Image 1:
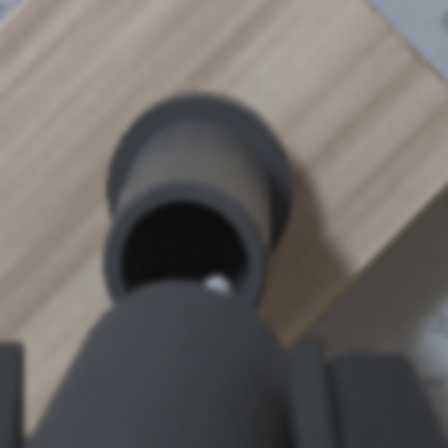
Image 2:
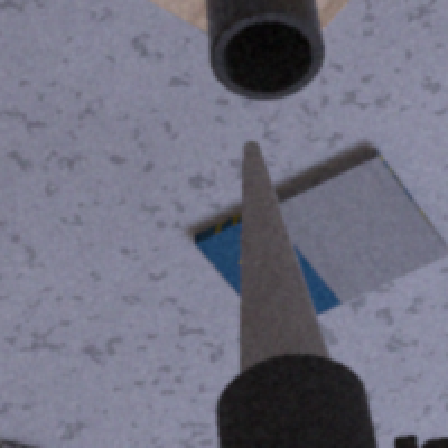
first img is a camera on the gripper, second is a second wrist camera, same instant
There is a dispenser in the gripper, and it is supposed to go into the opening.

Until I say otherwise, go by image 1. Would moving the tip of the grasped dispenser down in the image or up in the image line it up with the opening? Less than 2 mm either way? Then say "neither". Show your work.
Tip at (217, 291), opening at (184, 266)
Gap along the axis ≈ 12.7 mm
Pushed straight in, it lands at (222, 254)
Its miss has a component of 12.8 px up in the image
Scale that way ≈ 13.92 px/mm
Offset = 12.8 / 13.92 = 0.9 mm
=> neither
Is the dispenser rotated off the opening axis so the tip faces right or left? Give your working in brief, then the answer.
Tip at (217, 291)
30 mm back along its center line: (185, 392)
If it were straight, that would be at (203, 408)
The difference has a component of 18.2 px left
At about 17.98 px/mm, that's 18.2 / 17.98 = 1.0 mm
Its back end leans asin(1.0 / 30) = 2° that way, so its tip points right
=> right
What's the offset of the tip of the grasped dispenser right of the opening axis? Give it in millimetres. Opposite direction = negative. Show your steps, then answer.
Tip at (217, 291), opening at (184, 266)
Gap along the axis ≈ 12.7 mm
Pushed straight in, it lands at (222, 254)
Its miss has a component of 37.8 px right
Scale that way ≈ 13.57 px/mm
Offset = 37.8 / 13.57 = 2.8 mm
=> 2.8
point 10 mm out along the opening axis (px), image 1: (178, 295)
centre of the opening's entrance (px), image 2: (267, 57)
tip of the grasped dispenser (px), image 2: (251, 147)
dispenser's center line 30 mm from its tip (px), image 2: (289, 391)
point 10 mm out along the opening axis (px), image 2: (275, 118)
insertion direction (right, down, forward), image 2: [-0.07, -0.53, 0.84]
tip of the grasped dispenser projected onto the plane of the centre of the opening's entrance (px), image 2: (243, 68)
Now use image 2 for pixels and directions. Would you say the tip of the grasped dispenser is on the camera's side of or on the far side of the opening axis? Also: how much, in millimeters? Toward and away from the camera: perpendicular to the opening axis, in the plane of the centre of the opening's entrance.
far side, 1.1 mm
